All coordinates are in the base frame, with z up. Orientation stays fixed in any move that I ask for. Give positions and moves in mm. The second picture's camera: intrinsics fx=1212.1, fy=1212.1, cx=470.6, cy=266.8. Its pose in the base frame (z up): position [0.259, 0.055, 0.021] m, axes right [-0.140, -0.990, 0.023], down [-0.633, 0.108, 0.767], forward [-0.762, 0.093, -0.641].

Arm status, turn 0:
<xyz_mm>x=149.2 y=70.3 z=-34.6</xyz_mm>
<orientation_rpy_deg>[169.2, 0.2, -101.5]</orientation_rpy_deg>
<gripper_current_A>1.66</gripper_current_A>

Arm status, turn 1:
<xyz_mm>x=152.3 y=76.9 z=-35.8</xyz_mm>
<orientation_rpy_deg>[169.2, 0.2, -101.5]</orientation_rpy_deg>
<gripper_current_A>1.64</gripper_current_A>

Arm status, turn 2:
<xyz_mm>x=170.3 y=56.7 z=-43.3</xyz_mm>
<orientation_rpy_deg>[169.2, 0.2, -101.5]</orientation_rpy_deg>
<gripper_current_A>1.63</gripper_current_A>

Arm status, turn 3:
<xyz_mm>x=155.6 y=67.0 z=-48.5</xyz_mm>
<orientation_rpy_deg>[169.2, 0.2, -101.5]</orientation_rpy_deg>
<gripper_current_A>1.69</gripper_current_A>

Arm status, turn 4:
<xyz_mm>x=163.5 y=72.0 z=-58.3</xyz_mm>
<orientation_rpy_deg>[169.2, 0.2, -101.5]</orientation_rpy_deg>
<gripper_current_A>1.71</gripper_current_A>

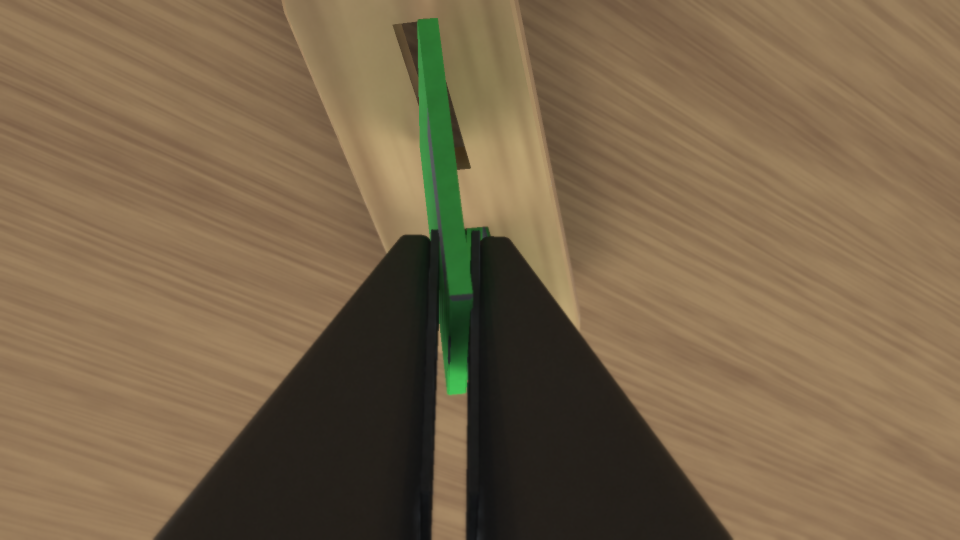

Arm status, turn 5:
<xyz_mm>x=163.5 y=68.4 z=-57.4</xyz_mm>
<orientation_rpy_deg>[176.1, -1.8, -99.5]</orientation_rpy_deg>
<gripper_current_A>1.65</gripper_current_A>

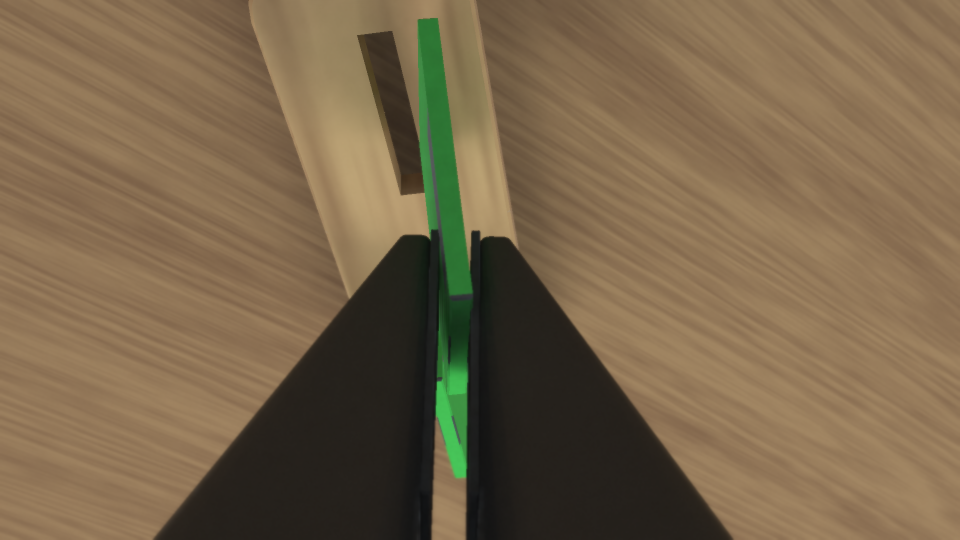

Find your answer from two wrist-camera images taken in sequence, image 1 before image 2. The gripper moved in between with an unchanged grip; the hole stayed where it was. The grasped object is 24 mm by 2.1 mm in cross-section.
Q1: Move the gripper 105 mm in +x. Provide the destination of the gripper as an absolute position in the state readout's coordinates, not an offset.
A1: x=268.5 y=68.4 z=-57.4

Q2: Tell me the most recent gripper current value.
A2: 1.65 A
